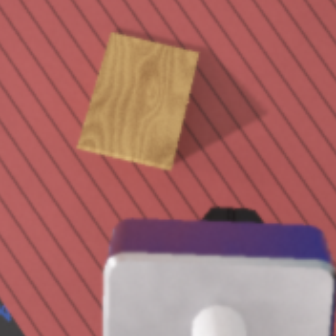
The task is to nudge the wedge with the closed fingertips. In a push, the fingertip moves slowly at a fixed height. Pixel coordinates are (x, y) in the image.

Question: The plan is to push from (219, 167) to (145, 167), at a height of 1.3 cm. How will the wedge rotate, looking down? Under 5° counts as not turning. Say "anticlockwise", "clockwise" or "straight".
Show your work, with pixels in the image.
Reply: In the image, it goes mostly left.
The center of mass is at (137, 114).
The push's line passes below the center of mass.
Pushing left, below the center of mass, turns it clockwise.
Answer: clockwise
